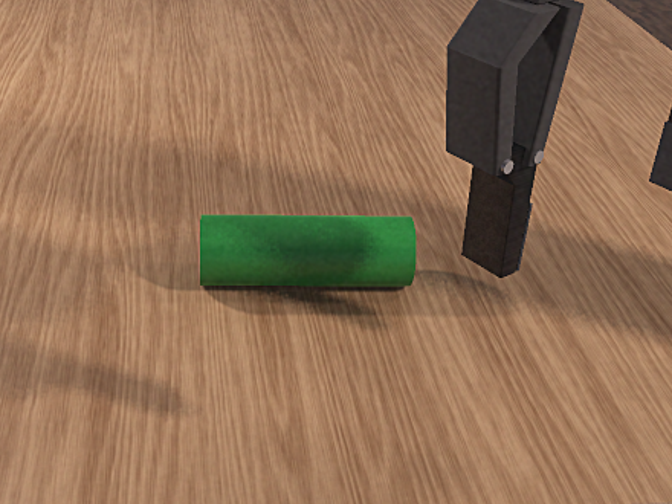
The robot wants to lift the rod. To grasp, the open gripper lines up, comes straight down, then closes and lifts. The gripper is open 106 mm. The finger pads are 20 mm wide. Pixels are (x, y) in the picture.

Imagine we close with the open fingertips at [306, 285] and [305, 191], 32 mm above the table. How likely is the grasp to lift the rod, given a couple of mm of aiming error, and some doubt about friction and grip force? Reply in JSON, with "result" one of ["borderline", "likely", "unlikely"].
{"result": "borderline"}
